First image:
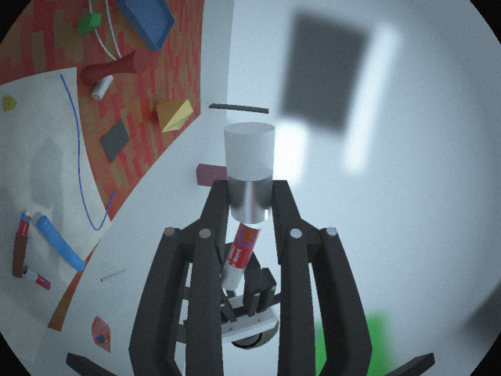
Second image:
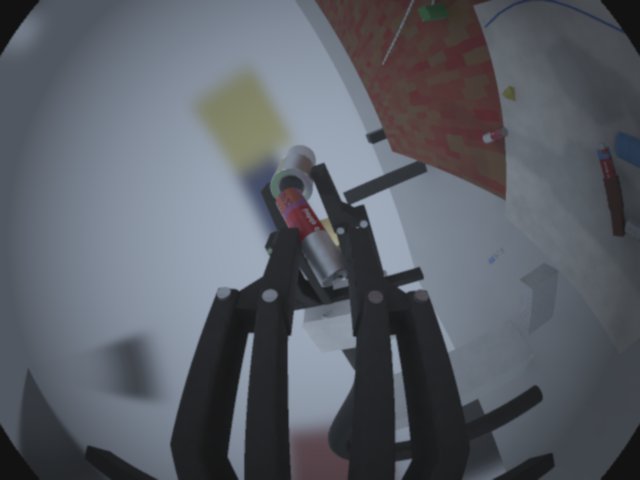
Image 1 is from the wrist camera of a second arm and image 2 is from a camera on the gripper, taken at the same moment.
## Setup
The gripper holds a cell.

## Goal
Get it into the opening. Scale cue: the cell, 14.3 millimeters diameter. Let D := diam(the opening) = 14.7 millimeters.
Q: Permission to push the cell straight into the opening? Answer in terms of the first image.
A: Not yet. Swing the cell's rear end 20° to the right and 28° away from the viewer, pivoting on its tip. Then guide it straight in.
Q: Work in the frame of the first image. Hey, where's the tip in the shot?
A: [250, 224]
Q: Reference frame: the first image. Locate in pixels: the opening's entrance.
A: [250, 210]
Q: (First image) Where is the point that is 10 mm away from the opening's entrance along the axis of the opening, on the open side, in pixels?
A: [250, 222]
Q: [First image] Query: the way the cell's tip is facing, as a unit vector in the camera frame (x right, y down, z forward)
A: [0.34, -0.94, -0.06]
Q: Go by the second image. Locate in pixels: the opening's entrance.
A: [291, 188]
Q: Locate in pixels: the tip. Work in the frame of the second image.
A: [288, 197]
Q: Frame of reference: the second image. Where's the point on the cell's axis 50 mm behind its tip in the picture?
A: [336, 278]
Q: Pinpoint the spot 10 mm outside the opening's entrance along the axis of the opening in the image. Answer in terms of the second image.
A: [289, 196]
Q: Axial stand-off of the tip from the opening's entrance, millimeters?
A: 11.9 mm
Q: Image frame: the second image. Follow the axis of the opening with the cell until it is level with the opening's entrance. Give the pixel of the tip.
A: [291, 188]
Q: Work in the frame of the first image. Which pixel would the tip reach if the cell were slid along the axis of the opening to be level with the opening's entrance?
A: [250, 210]
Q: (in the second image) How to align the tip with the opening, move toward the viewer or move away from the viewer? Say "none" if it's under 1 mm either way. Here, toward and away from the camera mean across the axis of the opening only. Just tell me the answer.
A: none
